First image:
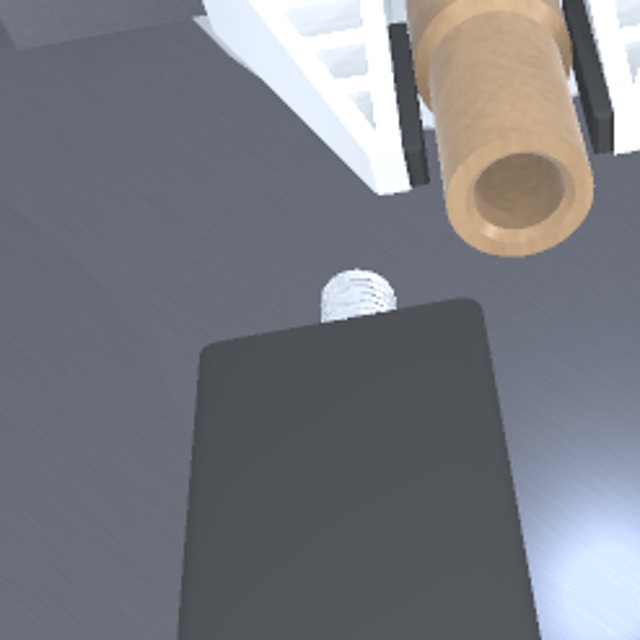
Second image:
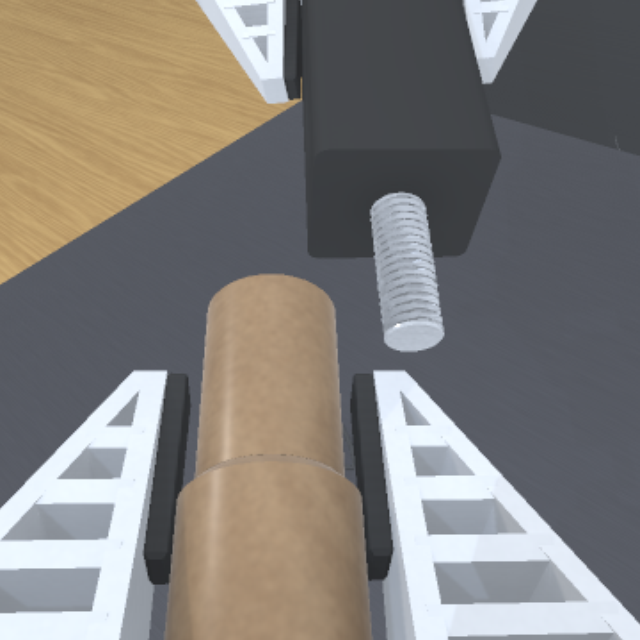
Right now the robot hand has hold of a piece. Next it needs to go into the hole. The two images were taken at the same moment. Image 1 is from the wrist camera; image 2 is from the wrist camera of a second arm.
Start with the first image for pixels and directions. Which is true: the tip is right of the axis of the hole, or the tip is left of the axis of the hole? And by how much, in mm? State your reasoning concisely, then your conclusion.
Tip at (357, 300), hole at (520, 198)
Gap along the axis ≈ 2.5 mm
Pushed straight in, it lands at (356, 284)
Its miss has a component of 172.8 px left
Scale that way ≈ 9.69 px/mm
Offset = 172.8 / 9.69 = 17.8 mm
So: 17.8 mm left
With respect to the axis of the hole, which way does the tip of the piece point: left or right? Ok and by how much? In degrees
1 deg left
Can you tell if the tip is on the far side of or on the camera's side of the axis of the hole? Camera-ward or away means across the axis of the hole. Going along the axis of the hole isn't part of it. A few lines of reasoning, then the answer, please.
The first image: tip at (357, 300), hole at (520, 198)
The second image: tip at (414, 338), hole at (271, 316)
Let g be the gap along the axis, d the offset away from the first image's camera, and s the offset to the right in the first image
s ≈ -17.8 mm
In the first image it looks 6.3 mm out along the axis: 0.63 g + 0.77 d + 0.09 s = 6.3
In the second image it looks -2.7 mm out along the axis: 0.78 g - 0.62 d - 0.03 s = -2.7
Solving: g = 2.4 mm, d = 8.3 mm
So: far side
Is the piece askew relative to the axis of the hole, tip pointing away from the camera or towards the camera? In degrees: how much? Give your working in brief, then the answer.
Tip at (357, 300)
30 mm back along its center line: (370, 499)
If it were straight, that would be at (372, 532)
The difference has a component of 30.8 px towards the camera
At about 6.9 px/mm, that's 30.8 / 6.9 = 4.5 mm
Its back end leans asin(4.5 / 30) = 9° that way, so its tip points away from the camera
So: 9 deg away
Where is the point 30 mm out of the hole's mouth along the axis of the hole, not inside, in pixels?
(566, 425)
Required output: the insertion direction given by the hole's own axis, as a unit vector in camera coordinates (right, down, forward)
[-0.09, -0.80, 0.60]
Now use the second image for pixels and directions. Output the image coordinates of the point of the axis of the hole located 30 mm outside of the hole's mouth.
(273, 149)
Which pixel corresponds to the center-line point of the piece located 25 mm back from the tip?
(394, 185)
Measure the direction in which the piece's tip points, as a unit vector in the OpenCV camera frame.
[0.05, 0.84, -0.53]
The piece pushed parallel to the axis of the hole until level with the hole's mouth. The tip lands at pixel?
(416, 354)
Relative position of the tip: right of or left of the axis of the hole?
right
